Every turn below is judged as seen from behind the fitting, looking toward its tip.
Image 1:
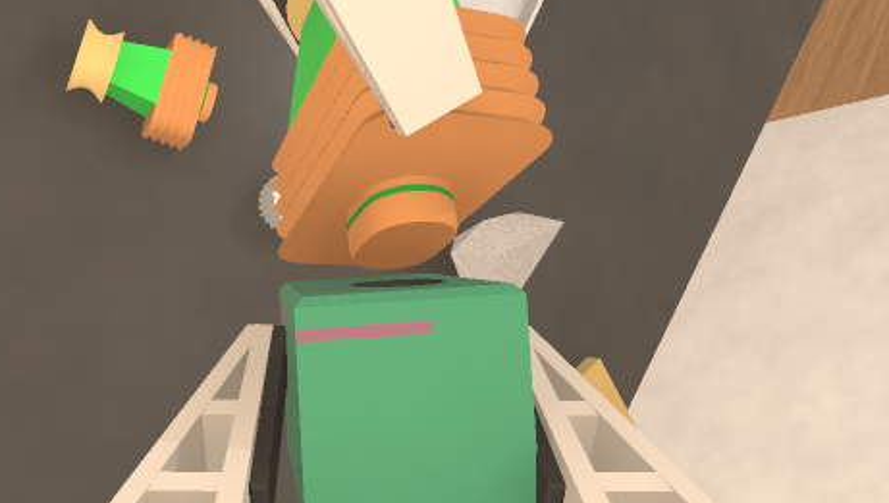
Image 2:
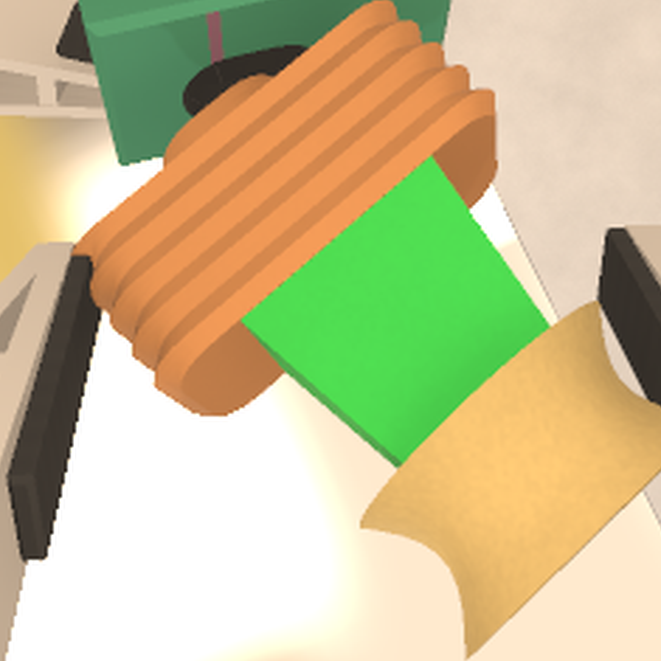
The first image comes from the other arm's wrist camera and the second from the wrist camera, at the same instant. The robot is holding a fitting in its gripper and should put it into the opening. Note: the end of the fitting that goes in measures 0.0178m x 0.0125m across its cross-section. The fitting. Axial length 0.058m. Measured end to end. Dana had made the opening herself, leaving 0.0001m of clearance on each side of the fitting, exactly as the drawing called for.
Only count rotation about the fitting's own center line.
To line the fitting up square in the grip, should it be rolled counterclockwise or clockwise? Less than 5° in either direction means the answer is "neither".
Clockwise
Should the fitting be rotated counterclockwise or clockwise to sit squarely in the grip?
Clockwise
